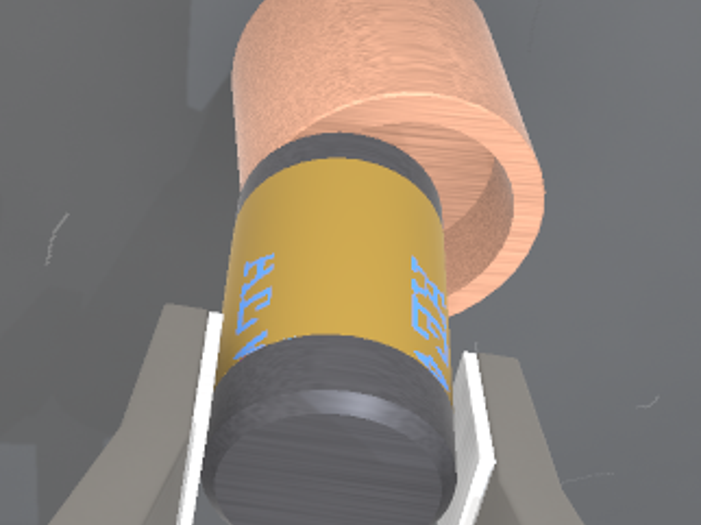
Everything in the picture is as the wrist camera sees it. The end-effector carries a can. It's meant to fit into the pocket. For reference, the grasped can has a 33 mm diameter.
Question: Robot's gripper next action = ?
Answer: Tilt the can's tail end 7° right and 3° farther from the camera, pivoting on its leading end. Shift the can 9 mm right and 8 mm farther from the camera. Then slide it straight in.
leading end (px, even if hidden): [339, 211]
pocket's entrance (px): [395, 223]
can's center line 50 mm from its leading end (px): [330, 438]
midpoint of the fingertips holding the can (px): [331, 389]
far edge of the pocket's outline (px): [410, 308]
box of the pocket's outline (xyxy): [276, 122, 513, 311]
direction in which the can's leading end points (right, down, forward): [0.03, -0.69, 0.72]
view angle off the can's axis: 37°
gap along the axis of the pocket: 4 mm
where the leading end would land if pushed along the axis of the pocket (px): [337, 195]
